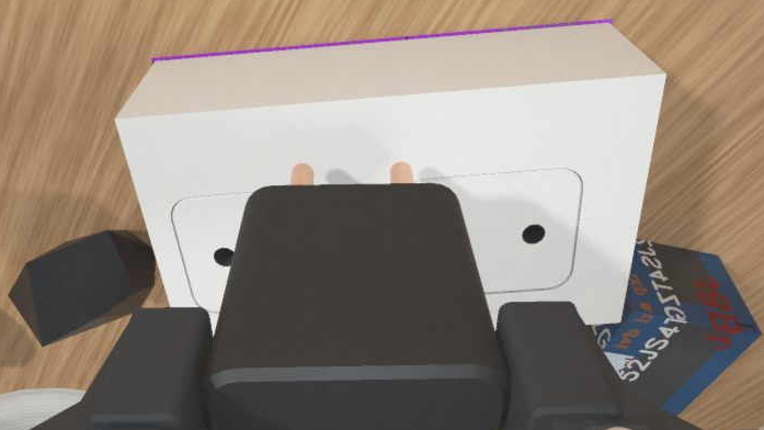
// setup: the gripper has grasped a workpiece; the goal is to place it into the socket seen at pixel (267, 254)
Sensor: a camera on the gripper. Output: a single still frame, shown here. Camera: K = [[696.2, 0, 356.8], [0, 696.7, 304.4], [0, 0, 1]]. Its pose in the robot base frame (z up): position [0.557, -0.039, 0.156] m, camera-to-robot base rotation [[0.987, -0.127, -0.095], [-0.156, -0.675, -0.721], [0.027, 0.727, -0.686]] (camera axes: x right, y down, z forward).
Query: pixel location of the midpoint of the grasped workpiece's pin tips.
(351, 171)
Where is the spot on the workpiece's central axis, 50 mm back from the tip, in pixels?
(354, 333)
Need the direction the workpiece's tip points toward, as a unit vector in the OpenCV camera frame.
[-0.01, -0.59, 0.80]
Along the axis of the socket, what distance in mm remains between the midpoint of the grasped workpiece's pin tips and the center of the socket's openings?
7.2 mm
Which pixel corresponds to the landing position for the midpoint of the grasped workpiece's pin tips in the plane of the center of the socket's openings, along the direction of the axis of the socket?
(351, 155)
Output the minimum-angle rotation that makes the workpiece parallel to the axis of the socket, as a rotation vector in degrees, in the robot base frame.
[0, 0, 0]
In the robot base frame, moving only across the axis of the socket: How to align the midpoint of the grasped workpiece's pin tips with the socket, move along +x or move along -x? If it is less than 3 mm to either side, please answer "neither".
-x
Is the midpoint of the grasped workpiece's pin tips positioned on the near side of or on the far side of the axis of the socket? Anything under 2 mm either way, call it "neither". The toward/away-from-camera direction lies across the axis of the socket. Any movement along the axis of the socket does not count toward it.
near side
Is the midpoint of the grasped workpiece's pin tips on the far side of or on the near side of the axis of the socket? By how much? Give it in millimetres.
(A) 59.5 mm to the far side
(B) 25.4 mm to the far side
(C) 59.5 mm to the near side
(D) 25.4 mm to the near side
D
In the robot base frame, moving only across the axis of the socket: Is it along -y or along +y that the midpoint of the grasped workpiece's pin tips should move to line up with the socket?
-y
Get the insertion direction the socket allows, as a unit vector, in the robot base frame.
[-0.01, -0.18, -0.98]
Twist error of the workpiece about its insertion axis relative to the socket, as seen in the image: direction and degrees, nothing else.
clockwise 4°
